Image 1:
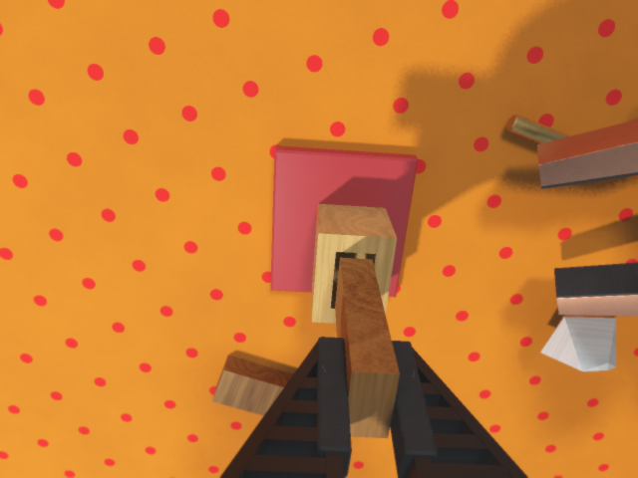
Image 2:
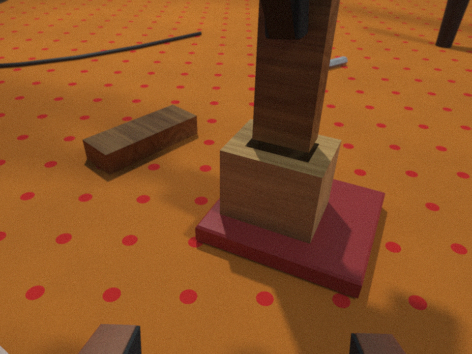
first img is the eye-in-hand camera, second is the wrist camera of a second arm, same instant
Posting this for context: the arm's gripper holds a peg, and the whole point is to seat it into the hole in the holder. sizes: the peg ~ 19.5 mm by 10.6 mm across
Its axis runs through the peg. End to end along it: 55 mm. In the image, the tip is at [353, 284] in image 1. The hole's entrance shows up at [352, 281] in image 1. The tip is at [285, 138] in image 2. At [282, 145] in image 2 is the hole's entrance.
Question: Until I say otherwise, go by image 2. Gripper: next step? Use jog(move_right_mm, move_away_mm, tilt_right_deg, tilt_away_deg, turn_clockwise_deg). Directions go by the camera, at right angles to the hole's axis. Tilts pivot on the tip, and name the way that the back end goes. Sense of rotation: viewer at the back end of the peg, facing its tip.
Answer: jog(-0.6, 0.1, 0, 0, 0)

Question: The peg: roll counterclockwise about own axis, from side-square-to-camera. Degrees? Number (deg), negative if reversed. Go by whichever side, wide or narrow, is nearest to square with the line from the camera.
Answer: -16
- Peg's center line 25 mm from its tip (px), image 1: [359, 328]
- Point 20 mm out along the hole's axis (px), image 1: [357, 315]
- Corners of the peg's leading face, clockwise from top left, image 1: [340, 257], [372, 259], [365, 309], [335, 307]
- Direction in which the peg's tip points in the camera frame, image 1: [-0.01, -0.42, 0.91]
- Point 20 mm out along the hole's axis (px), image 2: [288, 89]
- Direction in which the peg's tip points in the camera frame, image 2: [-0.02, 0.81, 0.58]
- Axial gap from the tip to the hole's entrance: 0.0026 m
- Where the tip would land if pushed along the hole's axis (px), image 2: [284, 145]
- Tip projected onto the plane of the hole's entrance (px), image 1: [352, 280]

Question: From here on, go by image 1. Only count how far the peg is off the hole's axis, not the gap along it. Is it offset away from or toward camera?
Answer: Toward

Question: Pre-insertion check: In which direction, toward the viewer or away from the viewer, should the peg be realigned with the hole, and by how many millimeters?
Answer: Away from the viewer, 0.6 mm
